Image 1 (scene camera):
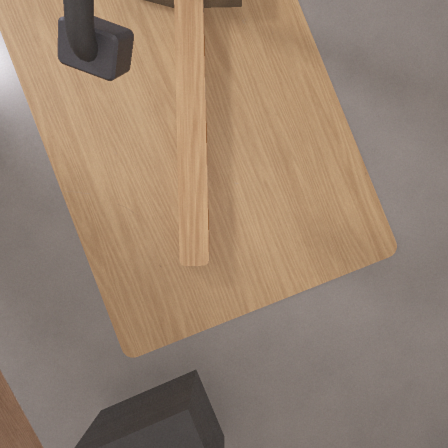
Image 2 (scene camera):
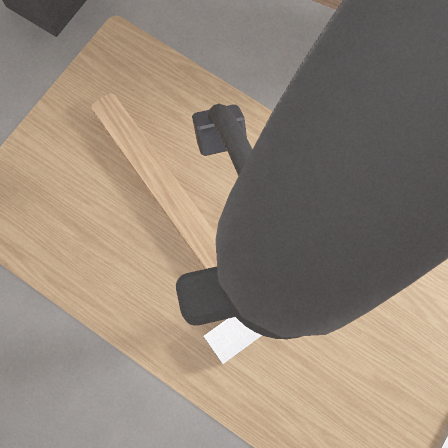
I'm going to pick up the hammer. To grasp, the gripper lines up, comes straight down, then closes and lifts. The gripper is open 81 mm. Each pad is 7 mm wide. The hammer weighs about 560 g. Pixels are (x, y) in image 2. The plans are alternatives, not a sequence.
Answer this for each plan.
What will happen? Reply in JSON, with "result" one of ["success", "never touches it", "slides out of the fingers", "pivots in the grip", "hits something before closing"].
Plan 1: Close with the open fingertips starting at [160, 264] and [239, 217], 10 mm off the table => {"result": "pivots in the grip"}
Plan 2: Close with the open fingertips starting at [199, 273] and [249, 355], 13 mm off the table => {"result": "success"}
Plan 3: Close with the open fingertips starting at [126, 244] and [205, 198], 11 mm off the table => {"result": "pivots in the grip"}
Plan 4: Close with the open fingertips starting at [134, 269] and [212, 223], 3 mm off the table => {"result": "pivots in the grip"}
